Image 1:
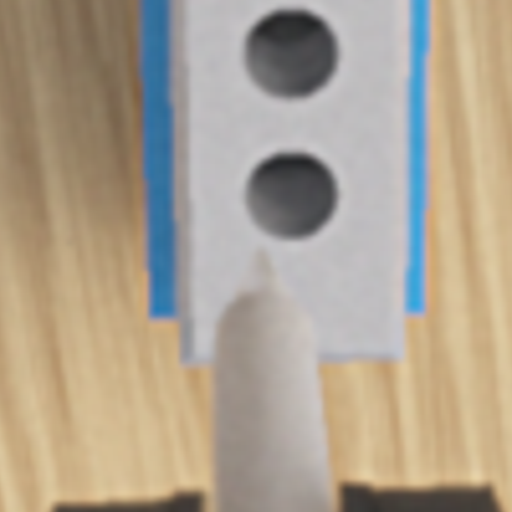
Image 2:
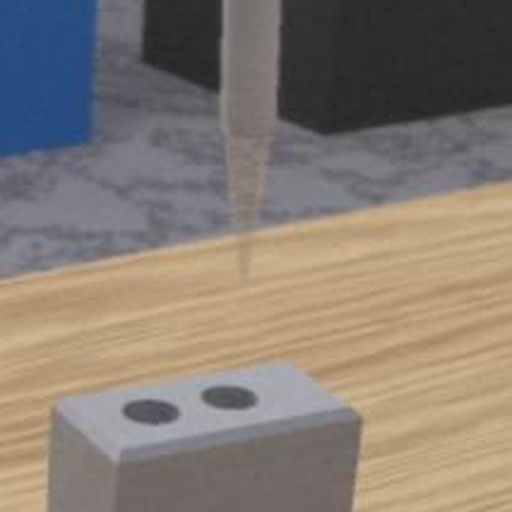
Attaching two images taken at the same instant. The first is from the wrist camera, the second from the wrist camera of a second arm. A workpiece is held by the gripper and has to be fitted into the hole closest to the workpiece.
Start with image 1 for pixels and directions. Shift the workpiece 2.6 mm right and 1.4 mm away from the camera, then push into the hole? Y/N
No. Swing the workpiece's rear end 4° away from the camera, pivoting on its tip. Then make that move, and guide it straight in.
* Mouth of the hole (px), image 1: (291, 195)
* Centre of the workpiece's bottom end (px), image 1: (259, 254)
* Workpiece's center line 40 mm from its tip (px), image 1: (269, 447)
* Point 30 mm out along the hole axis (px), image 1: (302, 332)
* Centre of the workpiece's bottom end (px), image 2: (243, 278)
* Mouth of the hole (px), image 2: (229, 397)
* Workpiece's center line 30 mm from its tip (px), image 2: (250, 36)
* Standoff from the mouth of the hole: 17.6 mm
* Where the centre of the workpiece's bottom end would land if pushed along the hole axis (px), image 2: (232, 407)
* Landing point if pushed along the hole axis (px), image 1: (257, 181)
